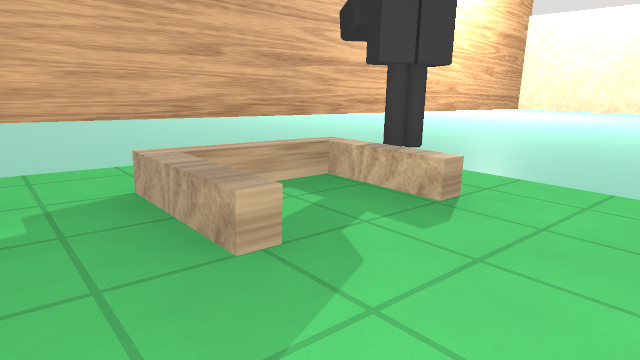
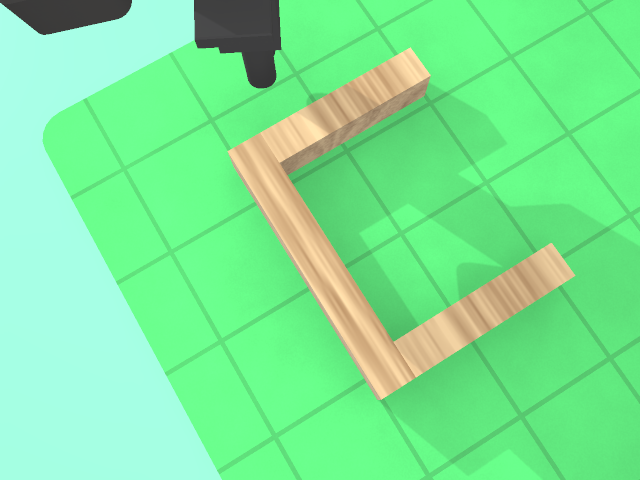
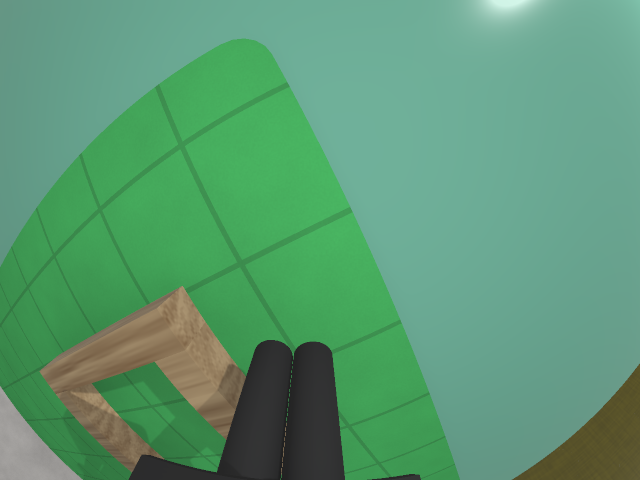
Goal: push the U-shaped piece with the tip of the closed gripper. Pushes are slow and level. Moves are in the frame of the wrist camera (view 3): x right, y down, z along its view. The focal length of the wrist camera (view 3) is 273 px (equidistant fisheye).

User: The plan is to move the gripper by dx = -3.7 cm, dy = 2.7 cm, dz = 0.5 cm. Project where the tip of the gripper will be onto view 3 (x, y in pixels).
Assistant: (207, 401)

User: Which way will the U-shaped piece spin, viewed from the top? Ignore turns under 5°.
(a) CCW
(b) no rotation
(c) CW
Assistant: b
